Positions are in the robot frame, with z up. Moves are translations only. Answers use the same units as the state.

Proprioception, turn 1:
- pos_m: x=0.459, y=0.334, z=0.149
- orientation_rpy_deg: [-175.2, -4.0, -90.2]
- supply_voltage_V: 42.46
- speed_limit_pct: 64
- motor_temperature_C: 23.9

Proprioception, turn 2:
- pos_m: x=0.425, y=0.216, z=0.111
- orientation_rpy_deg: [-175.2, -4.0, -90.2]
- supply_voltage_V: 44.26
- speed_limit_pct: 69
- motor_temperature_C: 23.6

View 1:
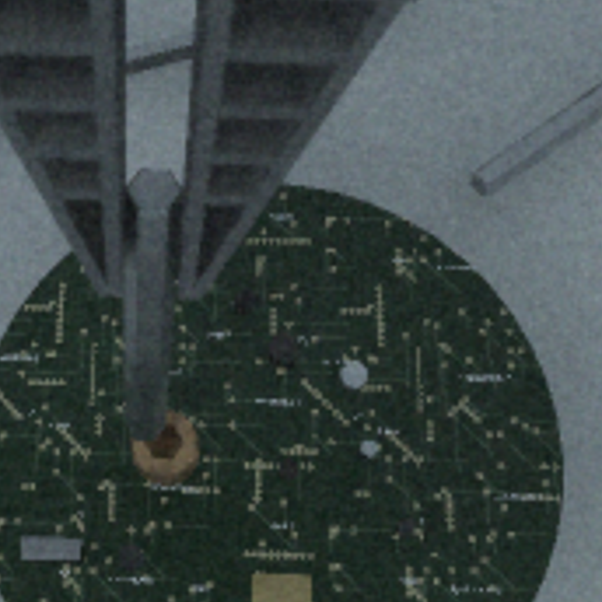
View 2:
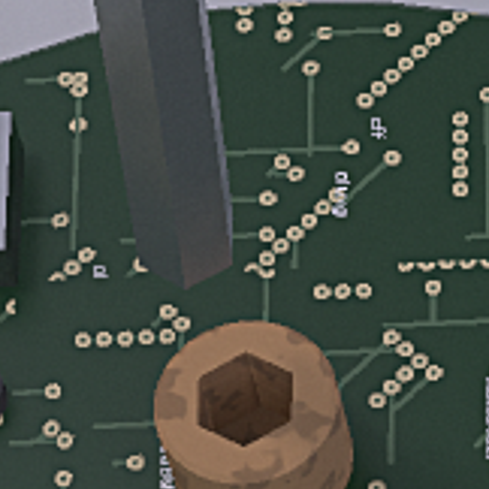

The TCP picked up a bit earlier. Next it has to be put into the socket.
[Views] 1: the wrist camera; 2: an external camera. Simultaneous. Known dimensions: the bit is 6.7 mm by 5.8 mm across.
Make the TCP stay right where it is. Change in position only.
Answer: x=0.000, y=0.000, z=0.000

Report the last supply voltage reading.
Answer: 44.26 V
